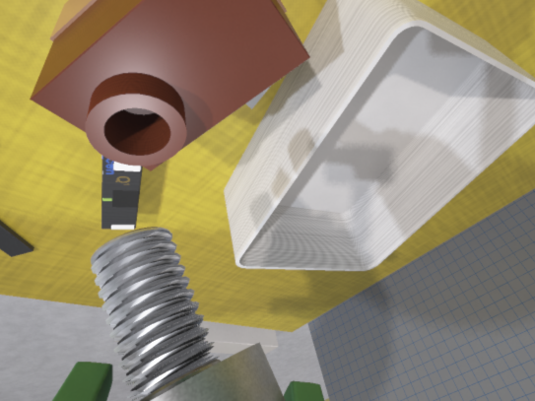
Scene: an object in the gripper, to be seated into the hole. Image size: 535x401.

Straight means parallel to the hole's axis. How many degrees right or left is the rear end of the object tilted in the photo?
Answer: 18° right.

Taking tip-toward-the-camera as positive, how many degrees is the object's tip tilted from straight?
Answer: 10 degrees

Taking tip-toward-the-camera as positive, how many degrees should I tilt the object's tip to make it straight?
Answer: -10 degrees

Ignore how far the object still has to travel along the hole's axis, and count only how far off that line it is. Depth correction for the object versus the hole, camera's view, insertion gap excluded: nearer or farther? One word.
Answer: farther

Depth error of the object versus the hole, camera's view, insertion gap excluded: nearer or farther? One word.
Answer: nearer
